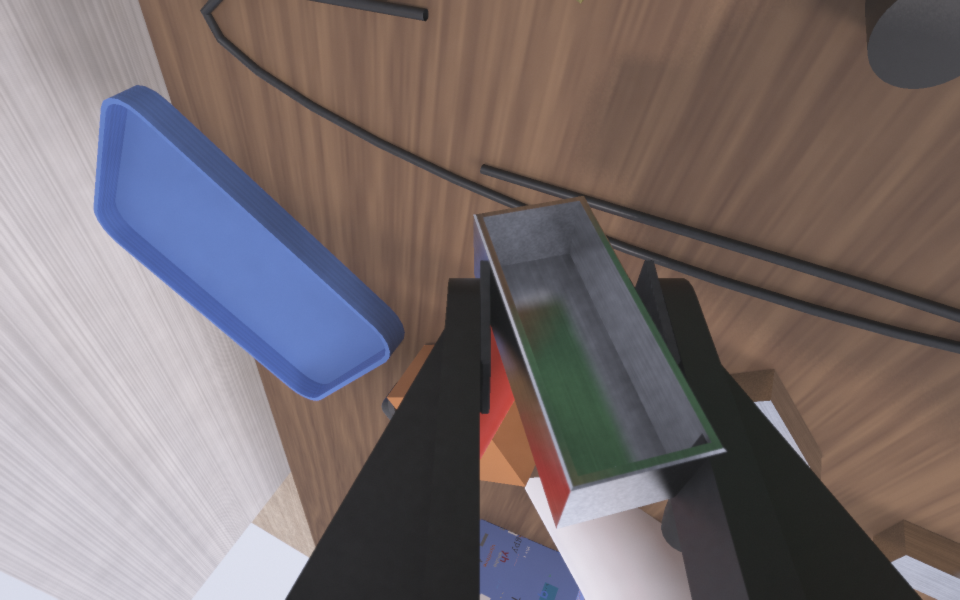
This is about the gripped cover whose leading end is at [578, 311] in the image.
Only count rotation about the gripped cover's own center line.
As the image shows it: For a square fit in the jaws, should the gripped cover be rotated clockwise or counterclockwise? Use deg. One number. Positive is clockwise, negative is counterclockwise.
14
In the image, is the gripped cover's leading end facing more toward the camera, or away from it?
Toward
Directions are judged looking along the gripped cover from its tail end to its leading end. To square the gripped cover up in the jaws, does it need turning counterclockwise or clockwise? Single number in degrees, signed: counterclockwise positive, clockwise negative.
14
